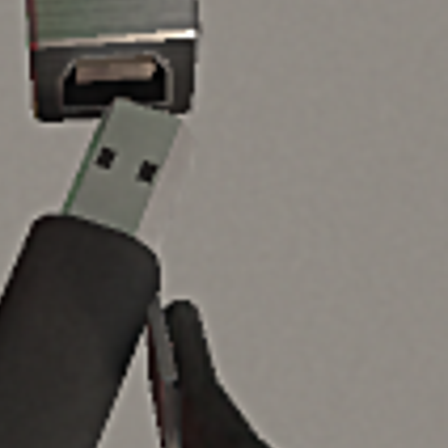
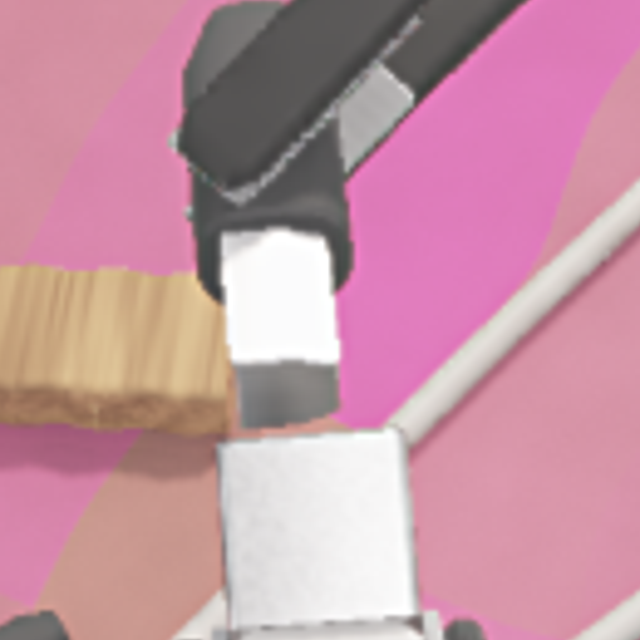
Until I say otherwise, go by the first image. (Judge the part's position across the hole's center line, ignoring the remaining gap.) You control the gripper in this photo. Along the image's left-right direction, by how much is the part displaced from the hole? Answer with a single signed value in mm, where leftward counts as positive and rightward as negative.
-2.6 mm
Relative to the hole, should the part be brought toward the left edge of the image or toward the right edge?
It should be brought toward the left edge.
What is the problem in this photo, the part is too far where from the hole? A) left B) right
B
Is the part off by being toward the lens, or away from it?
Away from the lens, 1.4 mm.
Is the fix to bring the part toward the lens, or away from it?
Toward the lens, 1.4 mm.
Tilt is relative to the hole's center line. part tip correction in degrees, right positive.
-25.0
